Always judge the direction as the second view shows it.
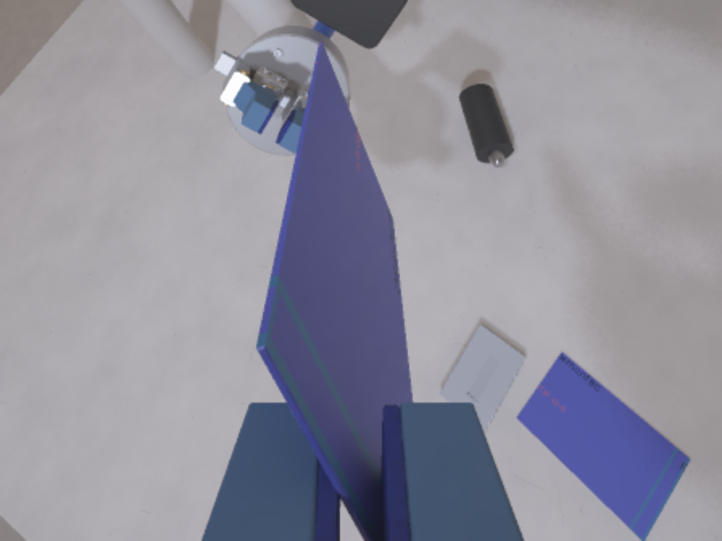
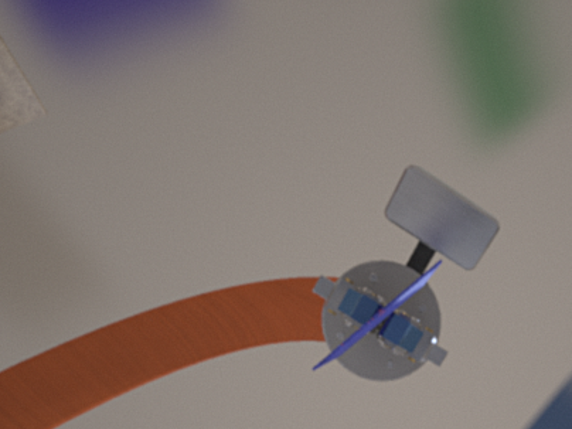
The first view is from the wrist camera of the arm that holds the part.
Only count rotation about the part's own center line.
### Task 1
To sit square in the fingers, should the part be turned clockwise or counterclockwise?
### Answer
Counterclockwise
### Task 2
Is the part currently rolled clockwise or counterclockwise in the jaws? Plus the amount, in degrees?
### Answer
Clockwise, 20°
